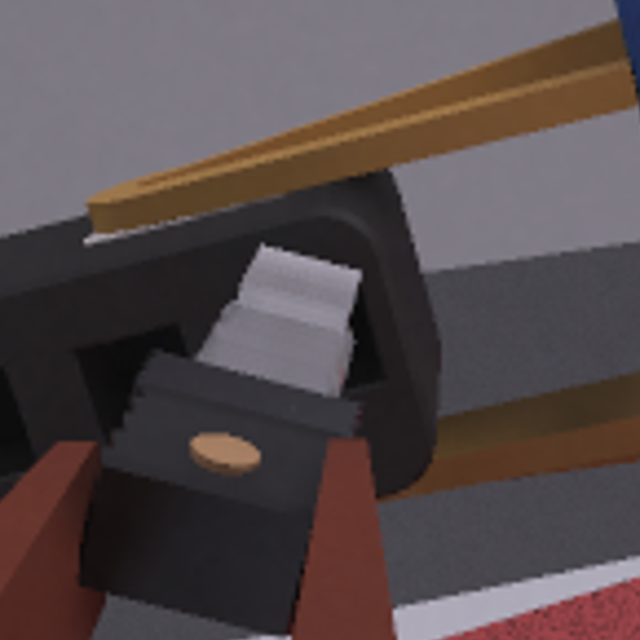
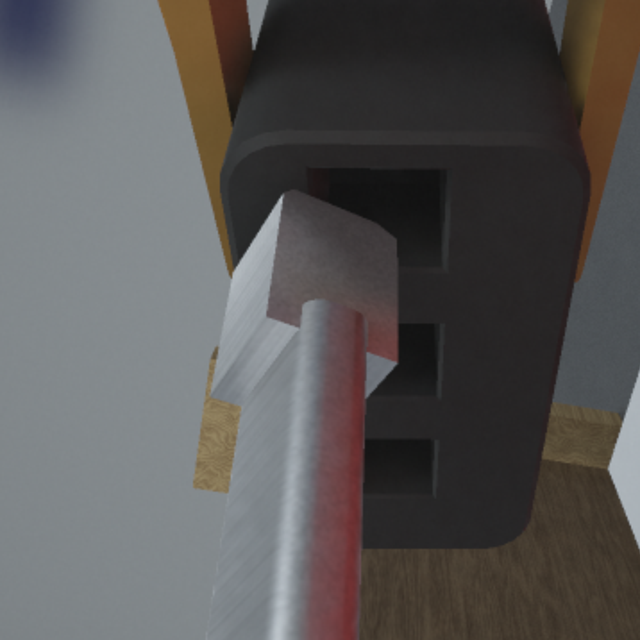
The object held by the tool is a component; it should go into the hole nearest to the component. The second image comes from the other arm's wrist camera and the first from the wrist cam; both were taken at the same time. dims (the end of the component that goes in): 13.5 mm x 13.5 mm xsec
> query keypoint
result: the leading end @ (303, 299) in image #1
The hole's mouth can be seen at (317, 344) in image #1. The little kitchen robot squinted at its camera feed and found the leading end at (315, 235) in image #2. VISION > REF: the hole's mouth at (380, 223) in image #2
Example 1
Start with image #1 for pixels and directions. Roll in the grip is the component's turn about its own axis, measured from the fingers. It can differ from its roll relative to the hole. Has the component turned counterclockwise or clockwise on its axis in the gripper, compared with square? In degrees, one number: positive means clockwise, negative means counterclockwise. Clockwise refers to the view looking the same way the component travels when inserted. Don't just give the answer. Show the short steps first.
Across its leading end, its midline runs from (266, 289) to (339, 308)
Square in the fingers, that would run from (265, 298) to (341, 299)
So it's rolled about 15° clockwise
So: 15
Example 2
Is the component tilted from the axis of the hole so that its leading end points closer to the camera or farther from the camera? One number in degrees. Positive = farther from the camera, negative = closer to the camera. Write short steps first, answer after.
Leading end at (303, 299)
50 mm back along its center line: (247, 429)
If it were straight, that would be at (259, 418)
The difference has a component of 14.5 px farther from the camera
At about 8.86 px/mm, that's 14.5 / 8.86 = 1.6 mm
Its rear end leans asin(1.6 / 50) = 2° that way, so its leading end points closer to the camera
So: -2
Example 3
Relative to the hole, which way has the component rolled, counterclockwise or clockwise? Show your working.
Across its leading end, its midline runs from (266, 289) to (339, 308)
Matched to the hole, that would run from (266, 308) to (339, 290)
So it's rolled about 30° clockwise
So: Clockwise
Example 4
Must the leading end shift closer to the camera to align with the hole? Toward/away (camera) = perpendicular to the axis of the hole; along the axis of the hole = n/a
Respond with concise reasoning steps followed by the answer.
Image #1: leading end at (303, 299), hole at (317, 344)
Image #2: leading end at (315, 235), hole at (380, 223)
Let g be the gap along the axis, d the offset away from image #1's camera, and s the offset to the right in image #1
s ≈ -3.7 mm
In image #1 it looks -5.3 mm out along the axis: 0.29 g + 0.96 d + 0.03 s = -5.3
In image #2 it looks 1.7 mm out along the axis: 0.65 g + 0.39 d - 0.65 s = 1.7
Solving: g = 2.6 mm, d = -6.2 mm
So: No
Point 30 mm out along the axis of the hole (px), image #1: (296, 414)
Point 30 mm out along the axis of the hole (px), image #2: (371, 441)
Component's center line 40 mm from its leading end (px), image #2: (283, 583)
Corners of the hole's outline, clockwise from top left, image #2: (311, 171), (447, 172), (442, 270), (319, 269)
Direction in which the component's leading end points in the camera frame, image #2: [-0.02, -0.68, 0.74]
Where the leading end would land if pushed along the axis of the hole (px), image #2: (317, 220)
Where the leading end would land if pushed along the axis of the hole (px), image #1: (305, 294)
